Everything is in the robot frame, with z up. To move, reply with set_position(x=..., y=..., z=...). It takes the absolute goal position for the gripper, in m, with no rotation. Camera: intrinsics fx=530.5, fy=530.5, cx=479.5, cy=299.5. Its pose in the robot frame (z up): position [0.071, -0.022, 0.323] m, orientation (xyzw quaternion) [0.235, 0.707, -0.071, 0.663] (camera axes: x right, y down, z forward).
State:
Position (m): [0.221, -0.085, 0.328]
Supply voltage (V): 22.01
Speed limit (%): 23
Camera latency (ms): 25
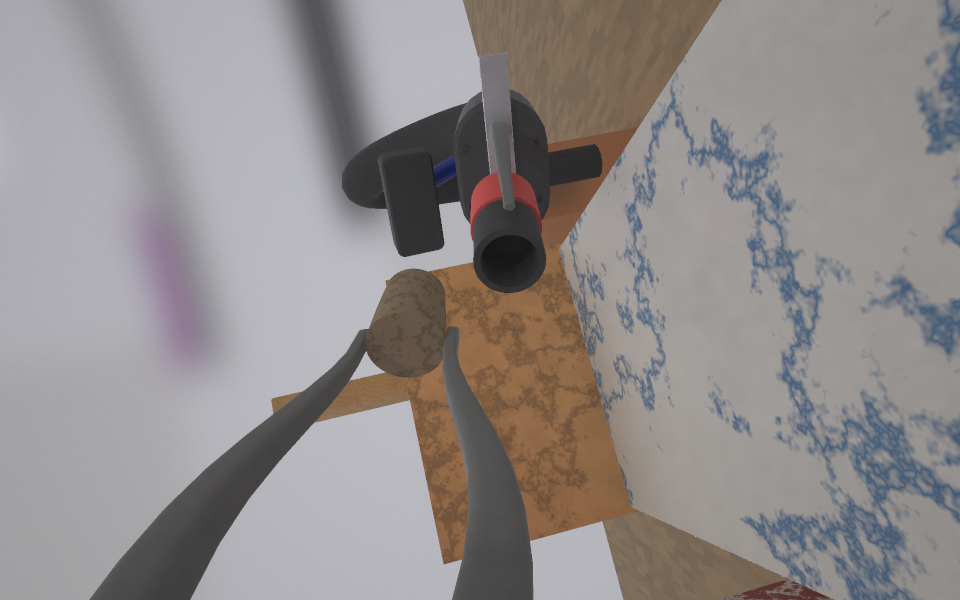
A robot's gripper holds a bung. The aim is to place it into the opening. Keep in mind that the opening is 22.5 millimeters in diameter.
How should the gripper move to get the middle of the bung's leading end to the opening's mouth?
set_position(x=0.239, y=-0.099, z=0.290)
